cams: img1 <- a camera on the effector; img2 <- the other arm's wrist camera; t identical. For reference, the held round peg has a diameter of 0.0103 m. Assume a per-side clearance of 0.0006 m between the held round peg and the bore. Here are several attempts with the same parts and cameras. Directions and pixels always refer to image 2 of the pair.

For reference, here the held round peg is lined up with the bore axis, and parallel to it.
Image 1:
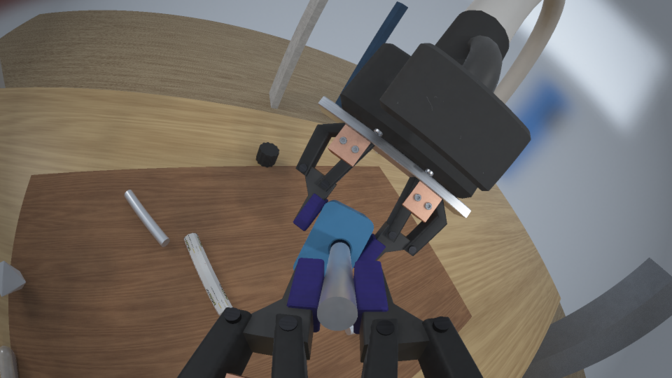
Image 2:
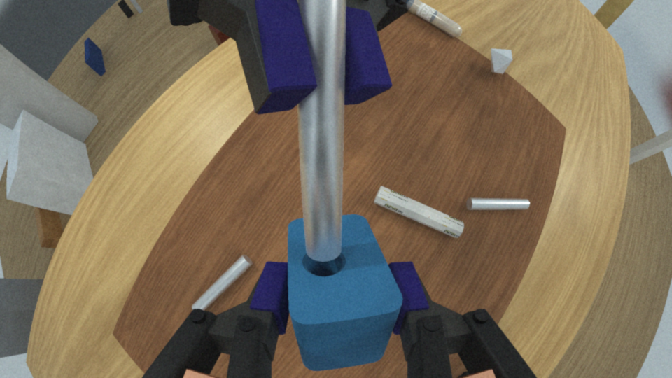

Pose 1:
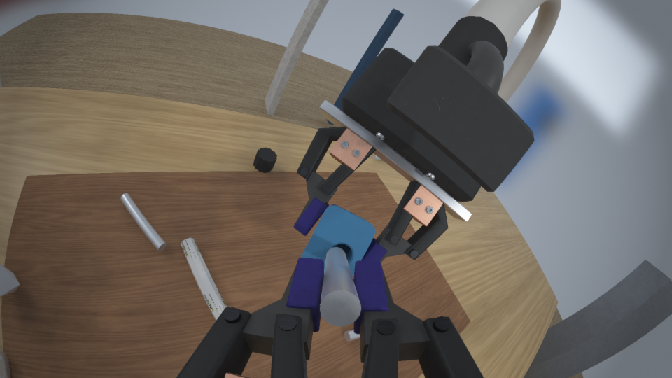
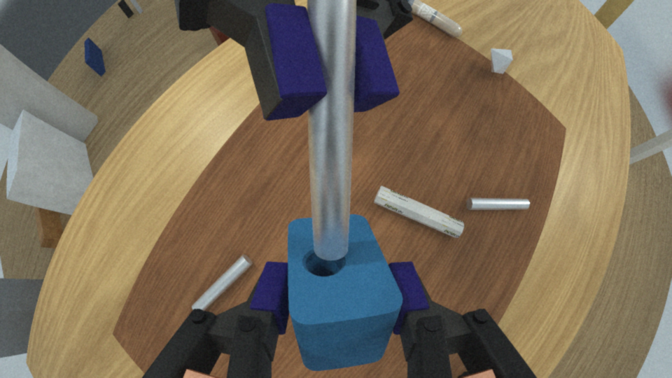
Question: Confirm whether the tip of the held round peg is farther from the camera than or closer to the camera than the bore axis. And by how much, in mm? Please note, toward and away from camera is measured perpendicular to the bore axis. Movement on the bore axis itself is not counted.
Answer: farther, 2.1 mm

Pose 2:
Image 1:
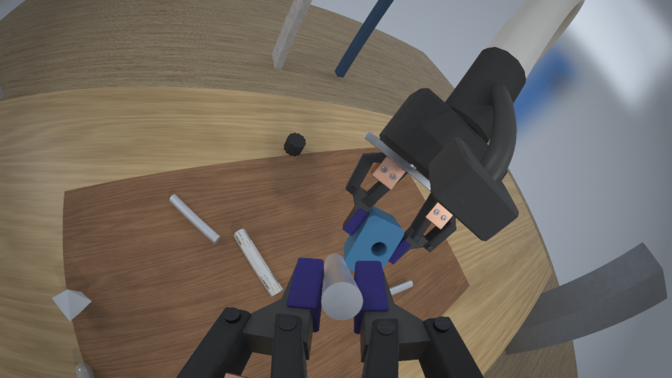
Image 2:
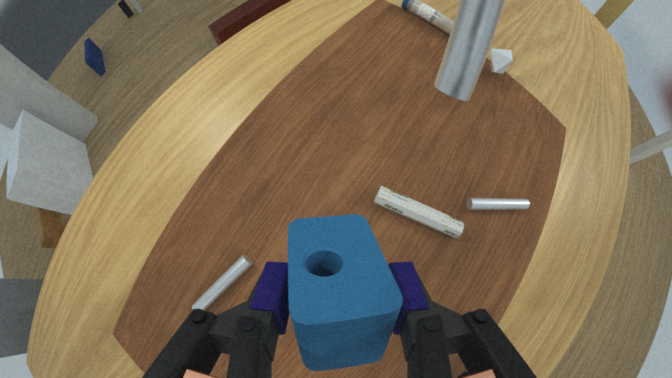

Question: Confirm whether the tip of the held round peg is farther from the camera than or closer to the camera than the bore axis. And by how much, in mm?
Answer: farther, 14.0 mm

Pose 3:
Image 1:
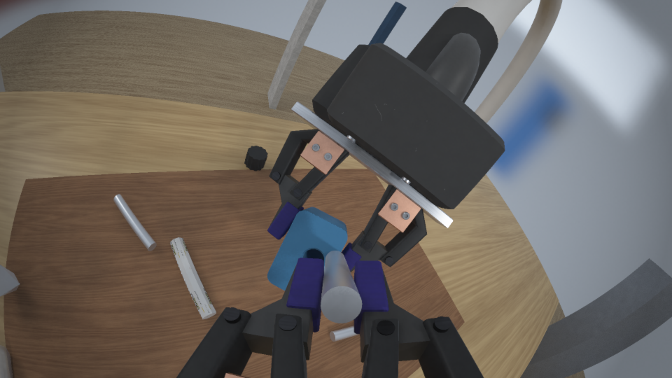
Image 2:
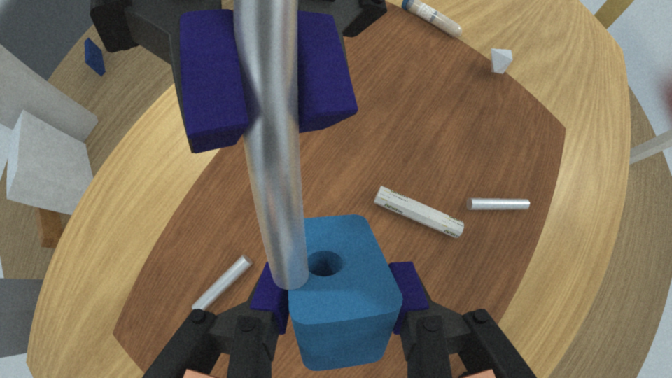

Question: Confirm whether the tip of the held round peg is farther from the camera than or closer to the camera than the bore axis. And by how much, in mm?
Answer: closer, 5.7 mm

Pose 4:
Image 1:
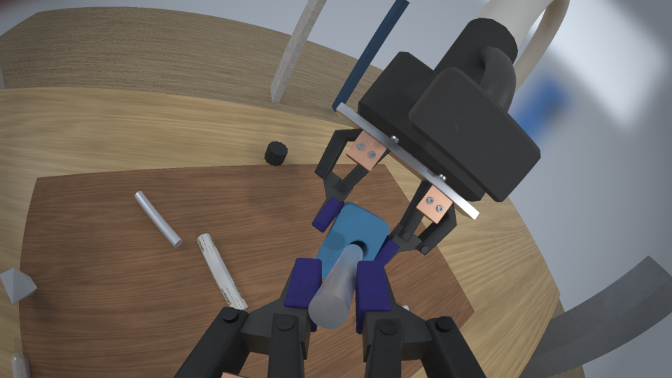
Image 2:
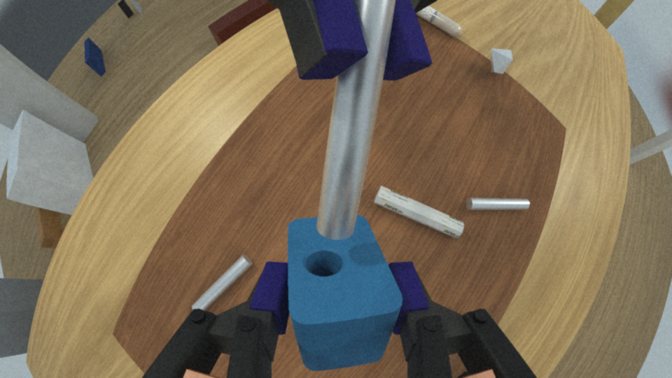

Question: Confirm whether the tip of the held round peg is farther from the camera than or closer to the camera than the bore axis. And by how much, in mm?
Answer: farther, 0.7 mm

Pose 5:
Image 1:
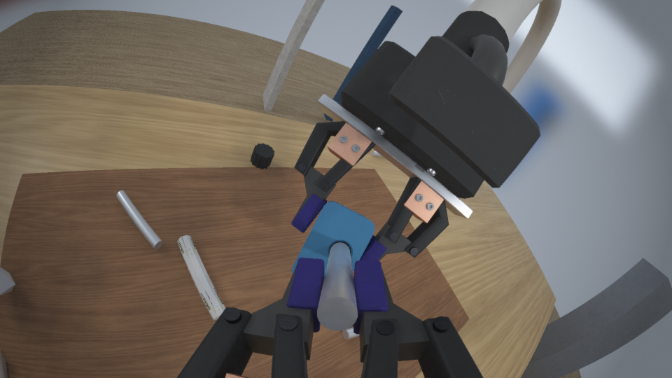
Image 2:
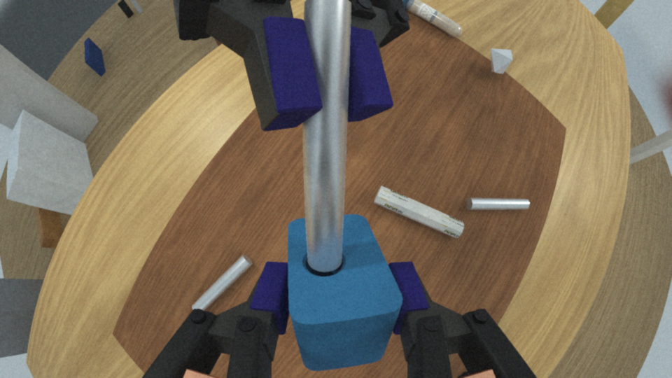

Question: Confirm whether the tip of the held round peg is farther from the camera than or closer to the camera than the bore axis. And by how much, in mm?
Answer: 0.0 mm
